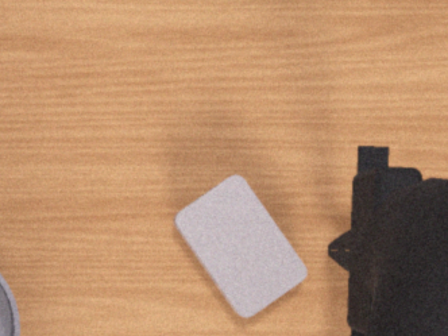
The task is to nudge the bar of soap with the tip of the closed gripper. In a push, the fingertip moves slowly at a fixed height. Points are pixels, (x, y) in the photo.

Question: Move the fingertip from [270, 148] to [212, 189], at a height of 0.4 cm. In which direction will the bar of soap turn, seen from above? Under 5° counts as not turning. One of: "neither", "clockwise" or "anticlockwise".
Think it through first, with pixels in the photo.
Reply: In the photo, it goes mostly left.
The center of mass is at [239, 246].
The push's line passes above the center of mass.
Pushing left, above the center of mass, turns it counterclockwise.
Answer: anticlockwise
